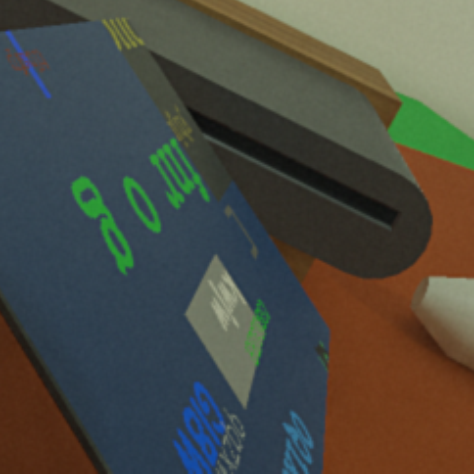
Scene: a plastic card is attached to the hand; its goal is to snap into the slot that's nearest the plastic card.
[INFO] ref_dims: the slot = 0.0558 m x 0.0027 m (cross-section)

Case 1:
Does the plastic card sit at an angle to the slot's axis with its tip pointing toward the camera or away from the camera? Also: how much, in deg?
away, 8.5°
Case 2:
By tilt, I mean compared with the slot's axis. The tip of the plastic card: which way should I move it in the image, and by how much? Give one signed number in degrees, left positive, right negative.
6.7°
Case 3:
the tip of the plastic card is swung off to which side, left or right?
right
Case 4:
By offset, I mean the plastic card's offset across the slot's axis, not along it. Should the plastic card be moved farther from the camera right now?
Yes
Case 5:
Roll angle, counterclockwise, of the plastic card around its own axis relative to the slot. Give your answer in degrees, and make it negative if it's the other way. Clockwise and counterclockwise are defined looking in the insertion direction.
-29.1
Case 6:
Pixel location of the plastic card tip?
(224, 171)
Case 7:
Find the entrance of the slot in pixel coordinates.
(241, 144)
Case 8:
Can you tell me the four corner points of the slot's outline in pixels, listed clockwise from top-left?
(92, 61), (399, 213), (391, 227), (85, 75)
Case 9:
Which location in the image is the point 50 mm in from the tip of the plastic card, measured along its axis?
(163, 259)
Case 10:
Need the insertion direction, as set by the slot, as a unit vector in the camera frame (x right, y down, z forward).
[0.10, -0.16, 0.98]
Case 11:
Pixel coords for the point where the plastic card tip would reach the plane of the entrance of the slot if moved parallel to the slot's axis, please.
(223, 139)
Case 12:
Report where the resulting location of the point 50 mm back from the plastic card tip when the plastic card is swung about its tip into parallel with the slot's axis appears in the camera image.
(225, 333)
